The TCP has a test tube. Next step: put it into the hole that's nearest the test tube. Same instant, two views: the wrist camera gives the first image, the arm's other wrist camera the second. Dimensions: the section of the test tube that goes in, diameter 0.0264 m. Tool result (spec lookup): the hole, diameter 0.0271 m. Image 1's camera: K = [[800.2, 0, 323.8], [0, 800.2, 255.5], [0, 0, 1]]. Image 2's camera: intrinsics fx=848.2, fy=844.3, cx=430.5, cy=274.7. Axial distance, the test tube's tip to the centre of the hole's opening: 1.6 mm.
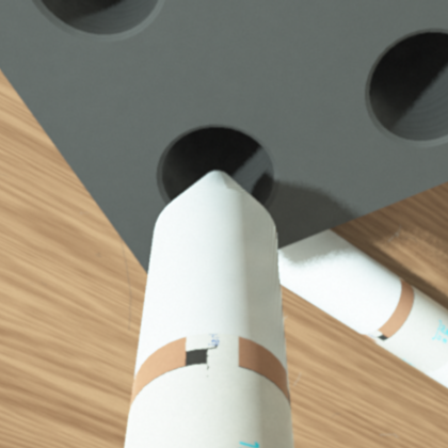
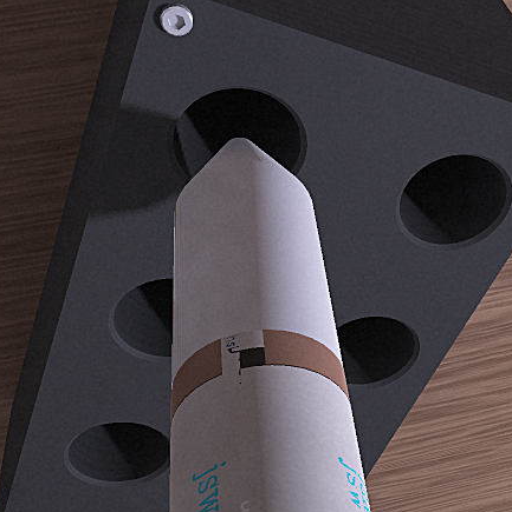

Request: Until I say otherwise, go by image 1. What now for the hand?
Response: It's lined up and straight, so push it straight in.
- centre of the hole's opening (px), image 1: (218, 179)
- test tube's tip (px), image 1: (217, 182)
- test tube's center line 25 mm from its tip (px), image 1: (215, 243)
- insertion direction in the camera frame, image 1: [-0.09, -0.58, 0.81]
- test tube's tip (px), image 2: (239, 150)
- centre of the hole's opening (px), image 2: (238, 147)
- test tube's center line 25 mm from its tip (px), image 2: (245, 221)
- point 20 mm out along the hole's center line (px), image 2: (244, 201)
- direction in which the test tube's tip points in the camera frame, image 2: [-0.21, -0.65, 0.73]
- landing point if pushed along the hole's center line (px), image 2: (239, 146)
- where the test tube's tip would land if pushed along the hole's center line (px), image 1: (217, 179)
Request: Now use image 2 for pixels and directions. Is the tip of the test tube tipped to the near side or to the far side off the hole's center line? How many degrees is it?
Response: far side, 0.3°
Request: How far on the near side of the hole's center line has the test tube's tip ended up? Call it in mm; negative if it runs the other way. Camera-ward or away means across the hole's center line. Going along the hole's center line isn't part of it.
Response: 0
